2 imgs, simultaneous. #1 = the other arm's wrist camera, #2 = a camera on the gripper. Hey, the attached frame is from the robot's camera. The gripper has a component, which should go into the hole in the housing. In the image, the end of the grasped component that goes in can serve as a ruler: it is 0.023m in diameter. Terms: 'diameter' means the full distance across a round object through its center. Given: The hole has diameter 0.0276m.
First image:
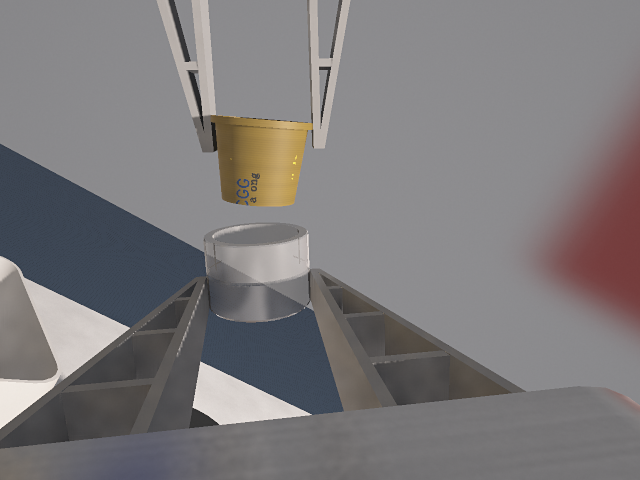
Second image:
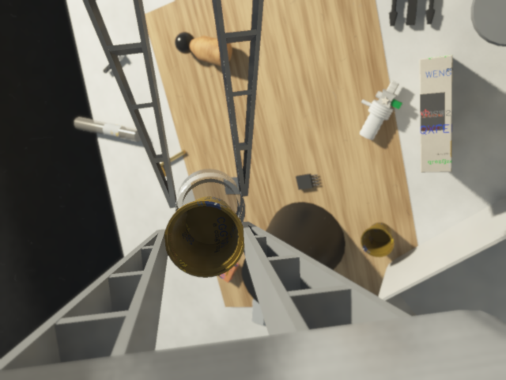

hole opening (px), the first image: (256,233)
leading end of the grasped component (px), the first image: (258,200)
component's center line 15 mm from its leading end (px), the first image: (260,152)
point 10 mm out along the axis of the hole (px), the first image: (254,202)
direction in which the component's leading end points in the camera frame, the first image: [-0.08, 0.97, 0.23]
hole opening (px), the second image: (210,210)
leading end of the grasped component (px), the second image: (209,221)
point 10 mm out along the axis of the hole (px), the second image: (211,216)
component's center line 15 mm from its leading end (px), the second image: (206,231)
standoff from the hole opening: 10.4 mm
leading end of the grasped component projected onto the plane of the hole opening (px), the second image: (208,215)
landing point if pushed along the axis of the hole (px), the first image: (260,231)
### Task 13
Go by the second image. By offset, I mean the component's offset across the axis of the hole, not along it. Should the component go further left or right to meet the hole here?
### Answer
right
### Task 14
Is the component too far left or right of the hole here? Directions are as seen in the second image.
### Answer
left
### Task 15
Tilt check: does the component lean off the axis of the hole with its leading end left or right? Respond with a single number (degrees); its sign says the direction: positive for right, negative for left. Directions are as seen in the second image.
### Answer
6.3
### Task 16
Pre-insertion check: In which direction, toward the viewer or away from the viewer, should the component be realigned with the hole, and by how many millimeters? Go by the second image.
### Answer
Toward the viewer, 1.9 mm
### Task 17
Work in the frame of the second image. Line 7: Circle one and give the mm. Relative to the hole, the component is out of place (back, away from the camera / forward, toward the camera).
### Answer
Back, away from the camera, 1.9 mm
